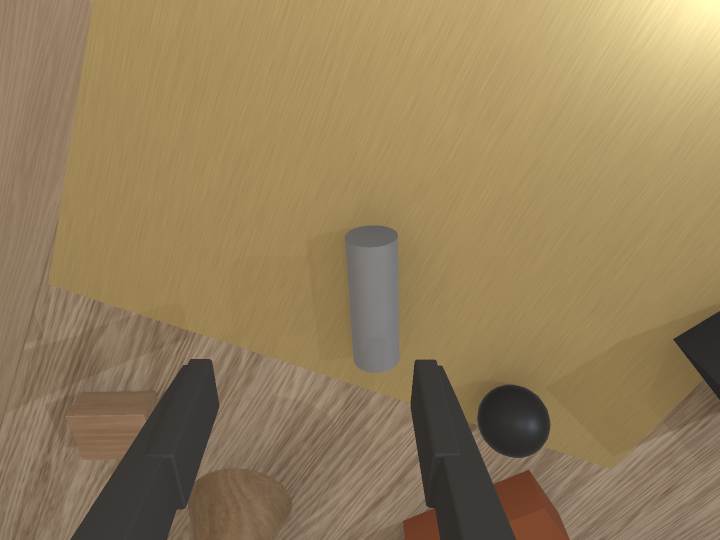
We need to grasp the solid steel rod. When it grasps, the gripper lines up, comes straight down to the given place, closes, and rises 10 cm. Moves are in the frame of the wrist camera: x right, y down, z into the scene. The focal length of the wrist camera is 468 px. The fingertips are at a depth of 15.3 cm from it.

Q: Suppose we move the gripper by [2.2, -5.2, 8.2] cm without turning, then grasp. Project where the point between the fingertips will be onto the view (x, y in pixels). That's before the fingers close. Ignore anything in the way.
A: [374, 240]

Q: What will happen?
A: It's held firmly, and lifts cleanly.

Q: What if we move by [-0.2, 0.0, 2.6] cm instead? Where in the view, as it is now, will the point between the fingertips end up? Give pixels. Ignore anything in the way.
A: [316, 366]

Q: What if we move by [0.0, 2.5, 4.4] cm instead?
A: [324, 417]
